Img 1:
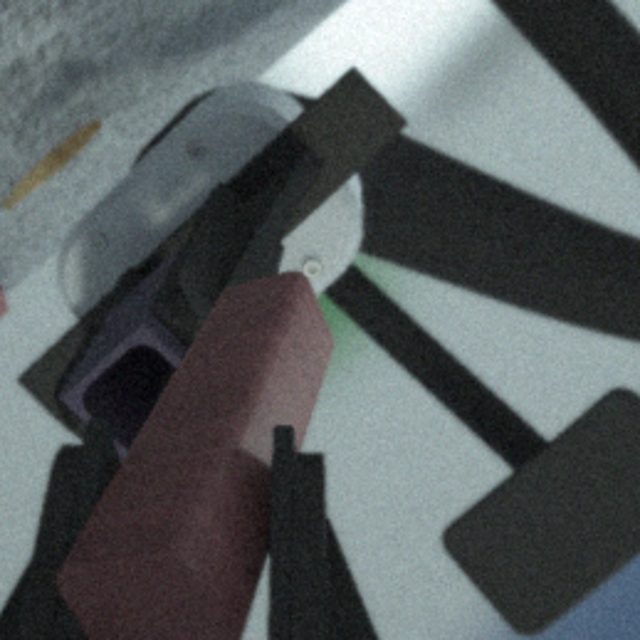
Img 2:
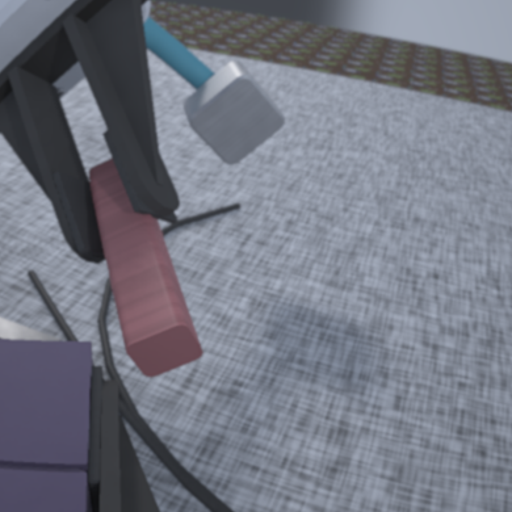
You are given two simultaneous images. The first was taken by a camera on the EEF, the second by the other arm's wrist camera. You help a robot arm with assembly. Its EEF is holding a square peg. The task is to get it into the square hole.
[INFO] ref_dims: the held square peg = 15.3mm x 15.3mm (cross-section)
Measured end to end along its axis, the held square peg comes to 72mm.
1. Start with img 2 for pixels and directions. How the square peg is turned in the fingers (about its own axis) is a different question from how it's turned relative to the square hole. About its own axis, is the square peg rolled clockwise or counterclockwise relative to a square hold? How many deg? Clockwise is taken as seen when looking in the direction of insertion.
21 degrees counterclockwise
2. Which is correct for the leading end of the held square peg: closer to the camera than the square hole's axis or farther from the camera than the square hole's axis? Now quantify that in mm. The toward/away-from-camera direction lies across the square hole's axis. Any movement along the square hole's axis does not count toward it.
4.6 mm closer
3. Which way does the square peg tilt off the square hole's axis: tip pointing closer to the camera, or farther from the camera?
Closer
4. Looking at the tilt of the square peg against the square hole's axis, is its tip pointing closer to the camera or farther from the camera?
Closer
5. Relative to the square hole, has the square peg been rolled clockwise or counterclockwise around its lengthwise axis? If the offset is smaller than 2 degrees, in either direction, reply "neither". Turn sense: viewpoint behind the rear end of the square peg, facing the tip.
Clockwise
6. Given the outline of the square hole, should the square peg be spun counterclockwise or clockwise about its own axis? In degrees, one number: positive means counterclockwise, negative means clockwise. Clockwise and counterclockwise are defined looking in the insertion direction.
24
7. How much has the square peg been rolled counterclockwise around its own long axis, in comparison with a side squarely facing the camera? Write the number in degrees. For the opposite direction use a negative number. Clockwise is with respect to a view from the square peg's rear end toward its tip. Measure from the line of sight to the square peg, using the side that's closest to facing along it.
-11
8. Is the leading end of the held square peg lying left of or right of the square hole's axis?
Right
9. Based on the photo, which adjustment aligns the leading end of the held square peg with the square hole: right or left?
Left
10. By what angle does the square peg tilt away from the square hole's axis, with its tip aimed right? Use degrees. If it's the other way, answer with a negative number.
9
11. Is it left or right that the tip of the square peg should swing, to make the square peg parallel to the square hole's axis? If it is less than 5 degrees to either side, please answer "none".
Left
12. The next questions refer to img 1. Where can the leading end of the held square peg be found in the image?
[276, 321]
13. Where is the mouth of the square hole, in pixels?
[145, 405]
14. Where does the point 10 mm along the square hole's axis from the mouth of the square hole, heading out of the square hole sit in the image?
[135, 430]
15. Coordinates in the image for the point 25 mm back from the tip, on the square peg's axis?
[242, 397]
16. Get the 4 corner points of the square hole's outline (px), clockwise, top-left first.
[73, 399], [143, 335], [220, 409], [149, 470]
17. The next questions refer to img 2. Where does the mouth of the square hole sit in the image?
[48, 366]
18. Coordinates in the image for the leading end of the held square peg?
[165, 352]
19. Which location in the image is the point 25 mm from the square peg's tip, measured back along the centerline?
[144, 278]
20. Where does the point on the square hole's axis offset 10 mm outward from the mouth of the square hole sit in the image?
[51, 334]
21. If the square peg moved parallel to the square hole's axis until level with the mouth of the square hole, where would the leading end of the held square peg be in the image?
[165, 358]
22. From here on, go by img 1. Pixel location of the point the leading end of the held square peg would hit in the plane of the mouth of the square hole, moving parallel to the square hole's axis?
[277, 317]
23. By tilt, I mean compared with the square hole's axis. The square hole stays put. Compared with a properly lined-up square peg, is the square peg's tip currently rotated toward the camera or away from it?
The tip is rotated 8° toward the camera.
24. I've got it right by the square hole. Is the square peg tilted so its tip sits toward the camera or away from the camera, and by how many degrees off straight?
Tip toward the camera, 8°
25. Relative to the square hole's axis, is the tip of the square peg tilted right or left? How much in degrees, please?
5 degrees right
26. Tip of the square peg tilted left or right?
Right
